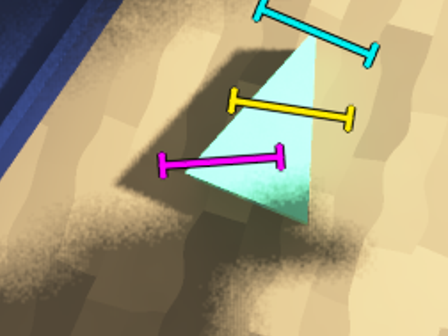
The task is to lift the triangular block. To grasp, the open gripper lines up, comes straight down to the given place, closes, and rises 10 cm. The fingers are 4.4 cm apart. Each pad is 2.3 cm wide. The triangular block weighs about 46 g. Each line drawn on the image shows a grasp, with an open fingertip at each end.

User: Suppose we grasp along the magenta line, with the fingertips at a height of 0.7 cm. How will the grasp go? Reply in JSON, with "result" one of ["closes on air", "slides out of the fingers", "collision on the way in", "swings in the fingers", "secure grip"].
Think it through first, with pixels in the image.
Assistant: Open fingertips: [162, 165] and [280, 157]
Way in: a finger hits the triangular block at [281, 181].
Answer: {"result": "collision on the way in"}
